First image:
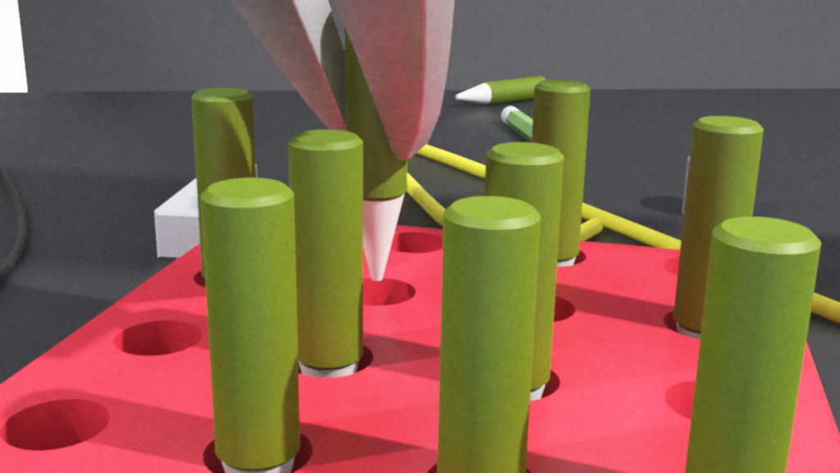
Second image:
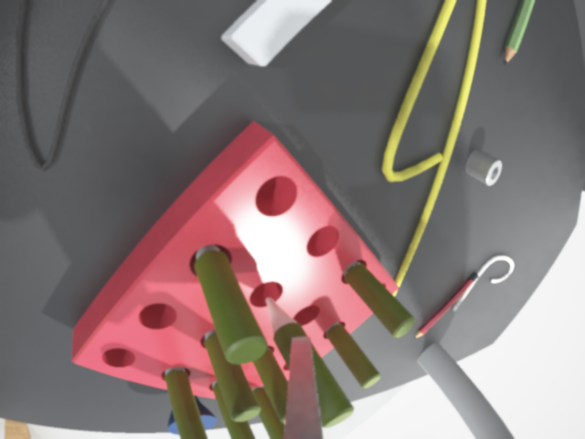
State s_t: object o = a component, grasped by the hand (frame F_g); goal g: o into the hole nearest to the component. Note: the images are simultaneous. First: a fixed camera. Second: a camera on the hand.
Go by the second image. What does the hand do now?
It's lined up and straight, so push it straight in.
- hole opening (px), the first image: (378, 291)
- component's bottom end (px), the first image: (376, 278)
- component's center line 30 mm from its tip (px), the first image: (376, 144)
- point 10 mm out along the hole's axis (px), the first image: (378, 248)
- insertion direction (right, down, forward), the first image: [-0.02, 0.95, 0.31]
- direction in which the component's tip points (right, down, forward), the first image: [-0.01, 0.95, 0.32]
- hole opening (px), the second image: (266, 294)
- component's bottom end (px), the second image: (268, 299)
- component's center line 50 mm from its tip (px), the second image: (323, 394)
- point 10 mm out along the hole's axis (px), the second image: (275, 310)
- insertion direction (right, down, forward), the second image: [-0.43, -0.51, 0.75]
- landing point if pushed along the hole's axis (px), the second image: (266, 294)
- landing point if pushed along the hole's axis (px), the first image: (376, 291)
